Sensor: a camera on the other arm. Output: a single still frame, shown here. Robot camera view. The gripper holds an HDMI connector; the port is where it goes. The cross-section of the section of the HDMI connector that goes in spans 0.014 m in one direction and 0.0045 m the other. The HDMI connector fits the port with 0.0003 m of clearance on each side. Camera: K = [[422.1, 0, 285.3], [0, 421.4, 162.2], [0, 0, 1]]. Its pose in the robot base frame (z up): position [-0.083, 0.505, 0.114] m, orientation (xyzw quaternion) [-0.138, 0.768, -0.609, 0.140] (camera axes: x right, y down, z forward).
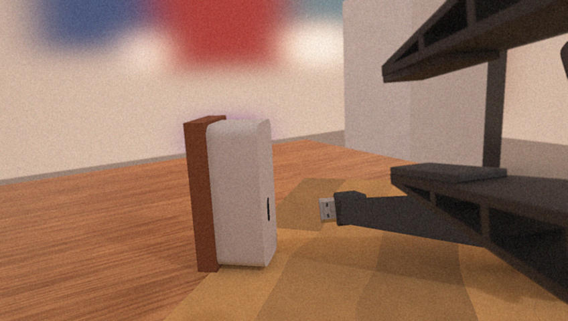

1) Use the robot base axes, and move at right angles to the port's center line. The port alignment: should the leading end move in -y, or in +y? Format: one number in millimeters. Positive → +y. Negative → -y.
-0.1
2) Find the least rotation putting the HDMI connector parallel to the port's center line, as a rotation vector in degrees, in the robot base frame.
[1, -3, -14]
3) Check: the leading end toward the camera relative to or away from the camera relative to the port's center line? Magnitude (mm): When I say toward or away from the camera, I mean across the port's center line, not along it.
Unclear from this view: probably between 4.0 mm toward and 7.0 mm away. I'd look again from closer, or from another side.
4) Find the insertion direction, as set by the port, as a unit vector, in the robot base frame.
[0.98, 0.18, 0.00]
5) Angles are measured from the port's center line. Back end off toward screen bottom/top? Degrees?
Toward screen top, 7°
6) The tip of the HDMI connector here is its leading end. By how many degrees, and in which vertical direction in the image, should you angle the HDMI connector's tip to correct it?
7° up
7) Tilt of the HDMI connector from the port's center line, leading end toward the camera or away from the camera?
toward
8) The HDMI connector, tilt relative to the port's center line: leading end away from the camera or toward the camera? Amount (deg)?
12 deg toward
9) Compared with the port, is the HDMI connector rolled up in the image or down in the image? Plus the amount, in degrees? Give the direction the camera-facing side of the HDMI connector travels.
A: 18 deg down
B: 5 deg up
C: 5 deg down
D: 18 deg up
D
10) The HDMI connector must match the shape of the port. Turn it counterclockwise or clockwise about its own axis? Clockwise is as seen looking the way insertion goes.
counterclockwise
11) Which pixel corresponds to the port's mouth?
(268, 209)
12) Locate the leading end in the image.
(319, 210)
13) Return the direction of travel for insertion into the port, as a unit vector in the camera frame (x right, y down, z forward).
[-0.98, 0.00, 0.21]
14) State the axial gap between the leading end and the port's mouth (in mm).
30.2
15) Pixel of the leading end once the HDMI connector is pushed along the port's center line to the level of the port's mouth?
(268, 209)
